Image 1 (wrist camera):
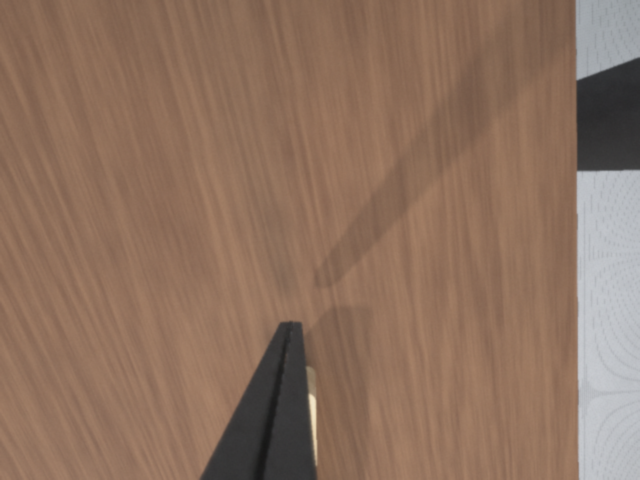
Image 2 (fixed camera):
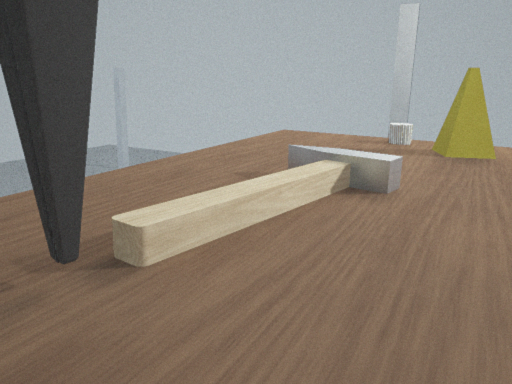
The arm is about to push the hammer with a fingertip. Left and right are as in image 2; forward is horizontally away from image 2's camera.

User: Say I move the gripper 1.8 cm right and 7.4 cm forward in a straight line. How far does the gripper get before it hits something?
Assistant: About 2.5 cm
